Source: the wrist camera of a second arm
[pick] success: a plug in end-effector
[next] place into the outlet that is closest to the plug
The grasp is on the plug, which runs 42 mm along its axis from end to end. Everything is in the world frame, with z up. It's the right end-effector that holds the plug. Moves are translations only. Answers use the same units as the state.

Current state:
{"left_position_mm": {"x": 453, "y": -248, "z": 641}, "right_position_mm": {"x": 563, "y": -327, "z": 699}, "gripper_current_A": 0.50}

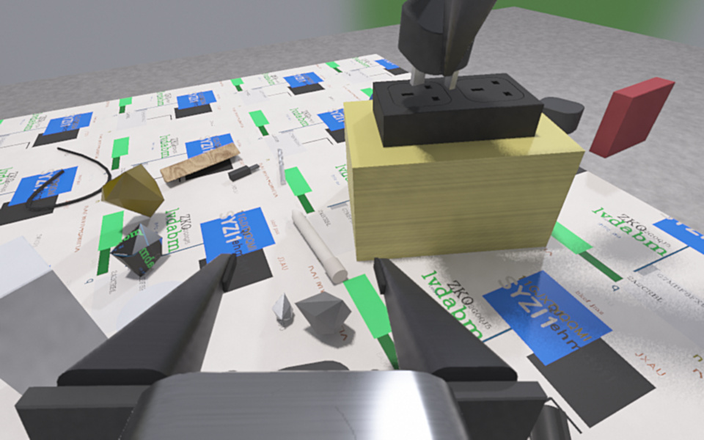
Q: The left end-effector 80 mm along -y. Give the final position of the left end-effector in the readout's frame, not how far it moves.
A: {"x": 453, "y": -328, "z": 641}
